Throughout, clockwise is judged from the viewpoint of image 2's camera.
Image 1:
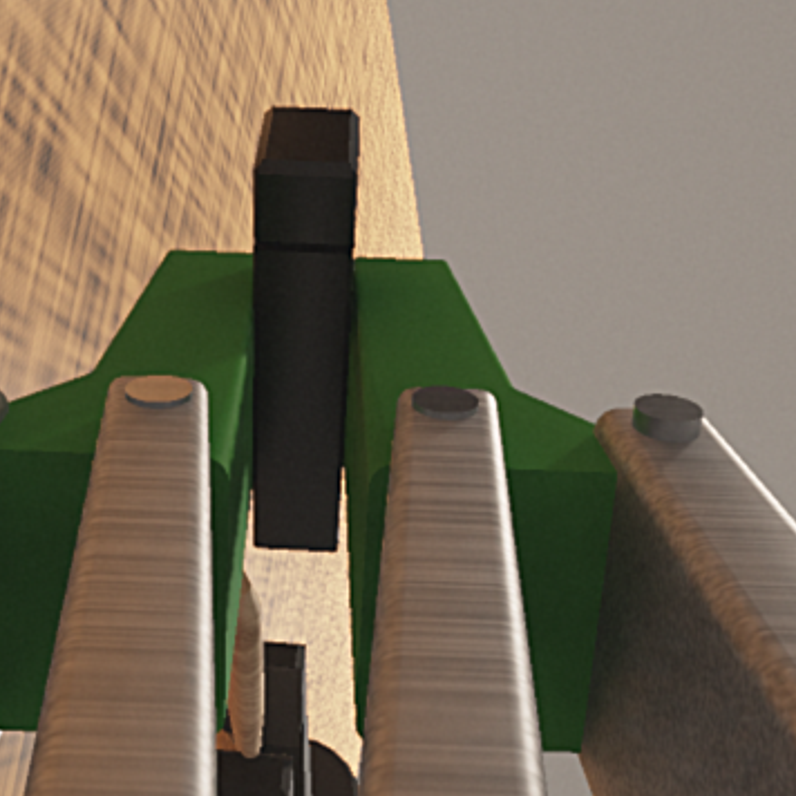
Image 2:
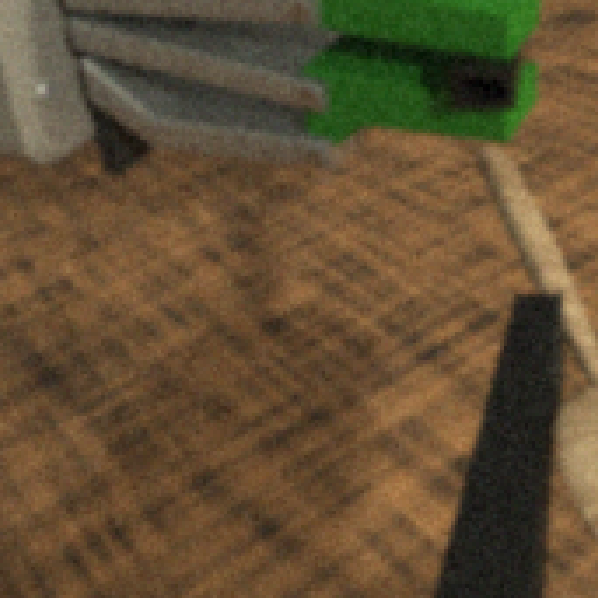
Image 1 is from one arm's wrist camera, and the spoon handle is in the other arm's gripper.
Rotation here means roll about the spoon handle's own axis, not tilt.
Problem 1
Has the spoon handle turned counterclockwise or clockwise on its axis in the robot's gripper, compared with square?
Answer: Clockwise
